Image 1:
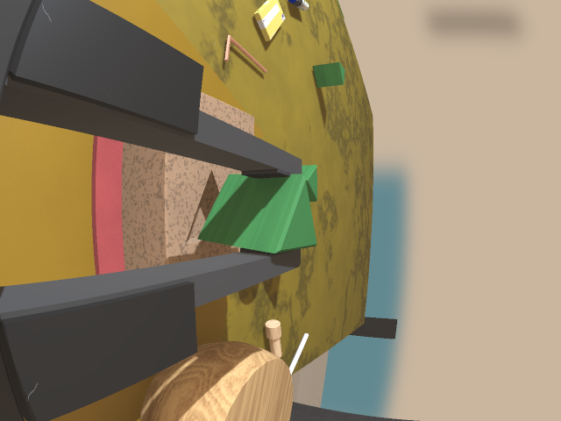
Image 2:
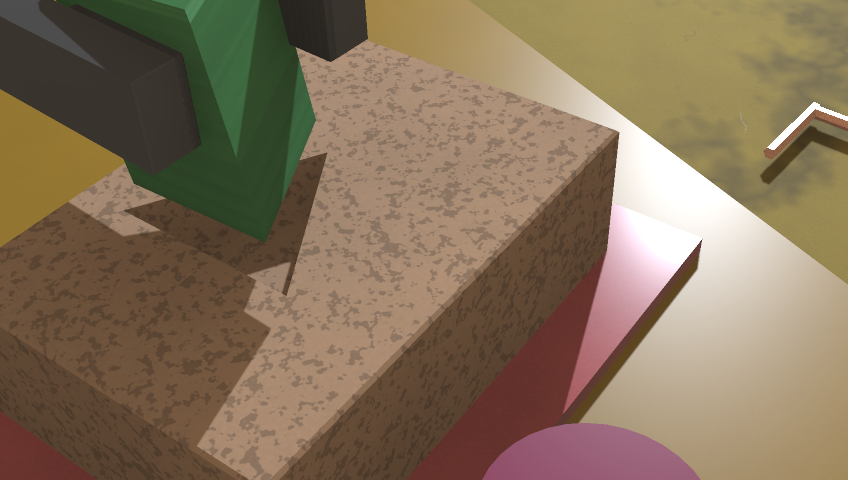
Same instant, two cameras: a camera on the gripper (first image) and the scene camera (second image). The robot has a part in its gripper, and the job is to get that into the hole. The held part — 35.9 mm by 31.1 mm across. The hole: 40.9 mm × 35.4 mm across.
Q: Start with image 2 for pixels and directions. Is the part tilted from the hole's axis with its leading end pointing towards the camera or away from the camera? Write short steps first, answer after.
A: If it were straight, the part would be seen about 53° from end-on
It's seen about 56° from end-on
Its rear end leans 56 - 53 = 3° away from the camera, so its leading end points towards the camera
Answer: Towards
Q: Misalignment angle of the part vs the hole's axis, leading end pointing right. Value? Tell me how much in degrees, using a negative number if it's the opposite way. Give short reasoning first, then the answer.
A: Leading end at [240, 184]
30 mm back along its center line: [189, 39]
If it were straight, that would be at [213, 40]
The difference has a component of 23.4 px left
At about 6.21 px/mm, that's 23.4 / 6.21 = 3.8 mm
Its rear end leans asin(3.8 / 30) = 7° that way, so its leading end points right
Answer: +7
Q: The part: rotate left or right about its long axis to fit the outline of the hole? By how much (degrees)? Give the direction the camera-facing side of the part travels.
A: Right, 3 degrees
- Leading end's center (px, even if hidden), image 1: [223, 216]
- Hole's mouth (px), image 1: [211, 215]
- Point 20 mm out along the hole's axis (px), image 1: [245, 216]
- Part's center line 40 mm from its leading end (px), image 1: [295, 223]
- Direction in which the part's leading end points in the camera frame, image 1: [-0.85, -0.06, 0.52]
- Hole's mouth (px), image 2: [246, 215]
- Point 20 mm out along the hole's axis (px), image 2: [229, 127]
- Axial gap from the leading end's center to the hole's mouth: 7.4 mm
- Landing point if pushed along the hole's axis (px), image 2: [245, 215]
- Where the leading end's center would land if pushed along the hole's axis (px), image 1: [211, 215]
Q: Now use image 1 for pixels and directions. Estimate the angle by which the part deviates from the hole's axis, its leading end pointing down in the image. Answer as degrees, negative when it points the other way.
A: -4
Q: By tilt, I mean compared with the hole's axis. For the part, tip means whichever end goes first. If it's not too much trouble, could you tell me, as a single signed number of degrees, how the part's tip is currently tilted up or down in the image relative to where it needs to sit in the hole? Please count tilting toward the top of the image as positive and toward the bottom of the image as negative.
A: +4°
